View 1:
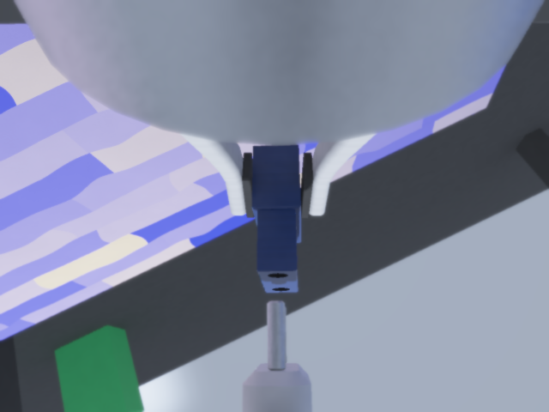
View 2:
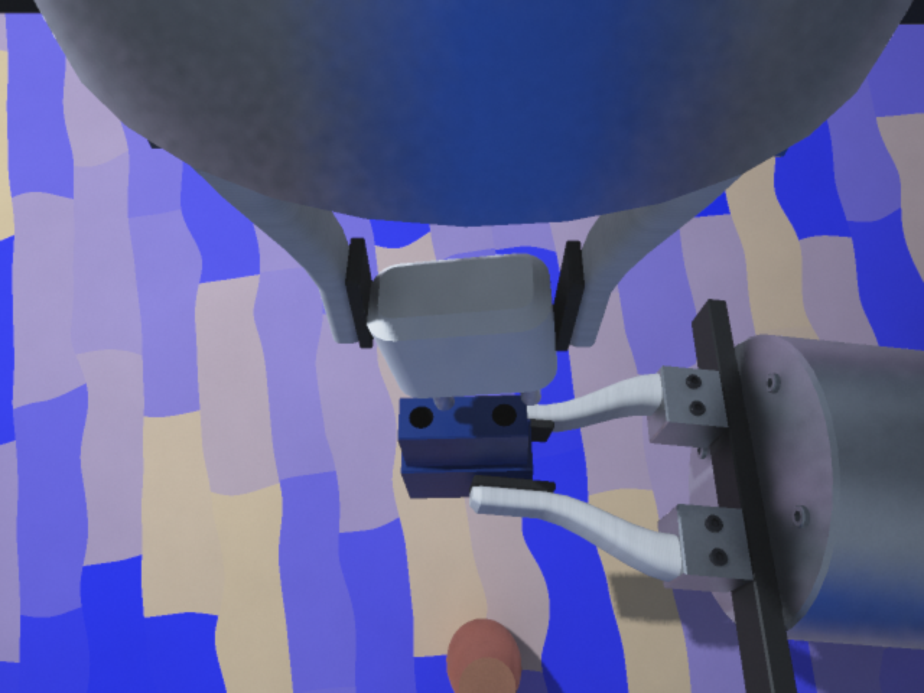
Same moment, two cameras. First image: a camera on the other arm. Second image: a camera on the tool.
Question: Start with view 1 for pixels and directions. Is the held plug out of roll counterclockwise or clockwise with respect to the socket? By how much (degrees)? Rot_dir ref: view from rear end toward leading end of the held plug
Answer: 1 degree clockwise
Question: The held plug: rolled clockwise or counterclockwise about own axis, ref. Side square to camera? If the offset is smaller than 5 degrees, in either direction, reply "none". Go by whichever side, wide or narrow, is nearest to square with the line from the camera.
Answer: none
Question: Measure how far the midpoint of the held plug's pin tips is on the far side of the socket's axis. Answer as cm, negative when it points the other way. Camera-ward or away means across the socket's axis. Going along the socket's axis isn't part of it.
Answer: -0.59
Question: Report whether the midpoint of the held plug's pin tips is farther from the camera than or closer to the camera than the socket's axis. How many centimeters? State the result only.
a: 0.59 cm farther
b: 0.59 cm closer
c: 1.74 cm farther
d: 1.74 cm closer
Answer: b
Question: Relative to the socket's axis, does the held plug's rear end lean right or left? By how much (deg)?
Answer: 0 degrees
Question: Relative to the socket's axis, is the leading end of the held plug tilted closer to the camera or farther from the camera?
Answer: Closer
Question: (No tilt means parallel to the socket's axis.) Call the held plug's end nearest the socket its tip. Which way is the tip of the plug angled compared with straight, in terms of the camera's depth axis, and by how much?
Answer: Toward the camera, 6°
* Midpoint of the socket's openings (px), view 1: (279, 283)
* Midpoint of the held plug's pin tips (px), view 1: (277, 303)
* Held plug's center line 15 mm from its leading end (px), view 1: (277, 362)
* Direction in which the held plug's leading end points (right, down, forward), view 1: [-0.01, -0.96, 0.30]
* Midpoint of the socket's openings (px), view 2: (462, 416)
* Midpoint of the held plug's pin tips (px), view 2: (488, 400)
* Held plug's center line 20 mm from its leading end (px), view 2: (474, 355)
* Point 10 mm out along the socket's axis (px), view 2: (460, 396)
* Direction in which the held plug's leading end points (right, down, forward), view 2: [0.16, 0.51, 0.84]
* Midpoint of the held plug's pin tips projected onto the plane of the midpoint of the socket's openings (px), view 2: (488, 413)
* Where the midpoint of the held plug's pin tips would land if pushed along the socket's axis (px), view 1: (277, 278)
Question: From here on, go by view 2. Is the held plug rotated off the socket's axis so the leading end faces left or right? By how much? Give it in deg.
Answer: 6 degrees right
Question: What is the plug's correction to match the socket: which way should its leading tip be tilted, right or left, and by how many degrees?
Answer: Left, 6 degrees
